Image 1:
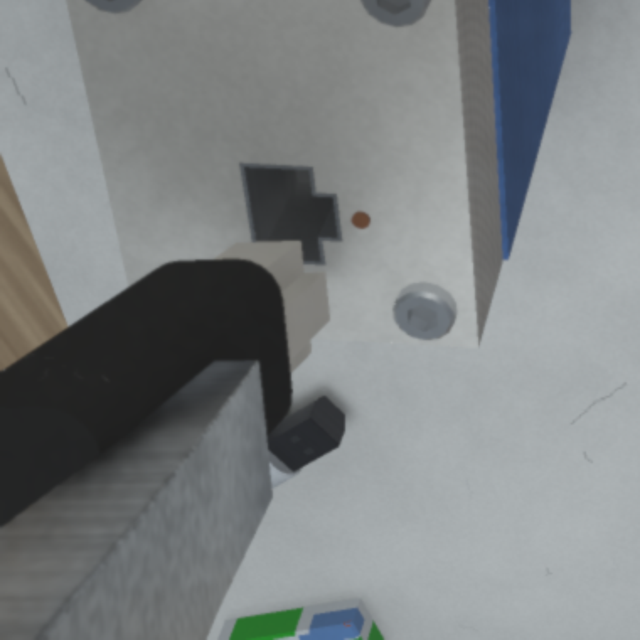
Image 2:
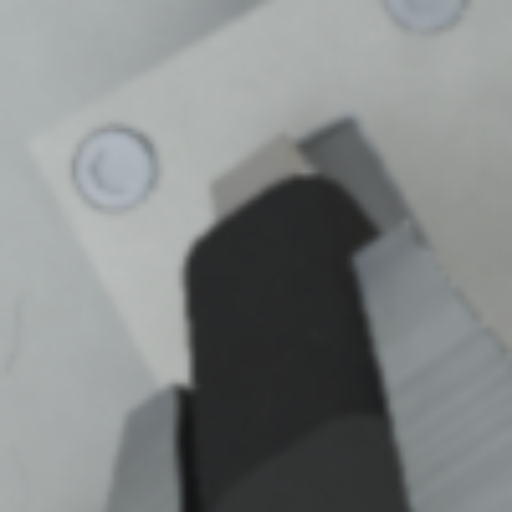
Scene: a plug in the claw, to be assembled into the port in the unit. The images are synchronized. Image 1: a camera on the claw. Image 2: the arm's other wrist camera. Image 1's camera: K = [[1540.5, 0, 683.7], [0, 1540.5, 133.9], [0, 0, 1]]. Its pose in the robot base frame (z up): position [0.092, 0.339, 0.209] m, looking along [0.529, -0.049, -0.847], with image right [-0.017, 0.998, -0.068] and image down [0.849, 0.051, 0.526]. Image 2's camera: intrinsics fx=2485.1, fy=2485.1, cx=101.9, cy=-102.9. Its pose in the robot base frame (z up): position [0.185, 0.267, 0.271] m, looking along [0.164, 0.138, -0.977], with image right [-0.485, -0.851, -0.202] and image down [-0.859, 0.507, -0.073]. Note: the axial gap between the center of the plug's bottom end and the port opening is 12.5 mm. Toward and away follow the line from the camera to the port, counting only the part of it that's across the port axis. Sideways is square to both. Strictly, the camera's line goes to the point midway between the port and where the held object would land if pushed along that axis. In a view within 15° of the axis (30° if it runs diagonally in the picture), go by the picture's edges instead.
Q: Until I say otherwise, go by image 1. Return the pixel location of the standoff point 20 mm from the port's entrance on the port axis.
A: (223, 333)
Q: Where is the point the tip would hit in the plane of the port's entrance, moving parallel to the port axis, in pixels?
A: (309, 225)
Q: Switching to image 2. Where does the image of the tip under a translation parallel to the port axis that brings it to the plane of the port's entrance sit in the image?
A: (313, 208)
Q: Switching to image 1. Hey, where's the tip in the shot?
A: (275, 297)
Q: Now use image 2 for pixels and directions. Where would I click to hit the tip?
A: (293, 216)
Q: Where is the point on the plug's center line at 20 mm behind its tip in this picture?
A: (316, 325)
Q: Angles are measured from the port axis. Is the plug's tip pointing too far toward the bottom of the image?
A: No
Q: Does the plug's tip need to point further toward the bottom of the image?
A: Yes
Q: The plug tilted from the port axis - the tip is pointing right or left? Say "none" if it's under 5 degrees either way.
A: left
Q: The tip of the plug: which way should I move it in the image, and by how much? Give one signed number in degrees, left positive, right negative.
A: -11°
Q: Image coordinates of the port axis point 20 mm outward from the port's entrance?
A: (320, 218)
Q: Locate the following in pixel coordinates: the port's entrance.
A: (350, 204)
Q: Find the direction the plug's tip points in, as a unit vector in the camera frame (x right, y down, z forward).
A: [0.00, -0.23, 0.97]
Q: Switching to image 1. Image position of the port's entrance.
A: (283, 214)
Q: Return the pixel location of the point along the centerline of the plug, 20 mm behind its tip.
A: (198, 363)
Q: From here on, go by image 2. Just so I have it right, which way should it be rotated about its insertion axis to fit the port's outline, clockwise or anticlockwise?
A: Clockwise
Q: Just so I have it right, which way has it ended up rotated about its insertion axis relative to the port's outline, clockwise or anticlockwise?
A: Anticlockwise
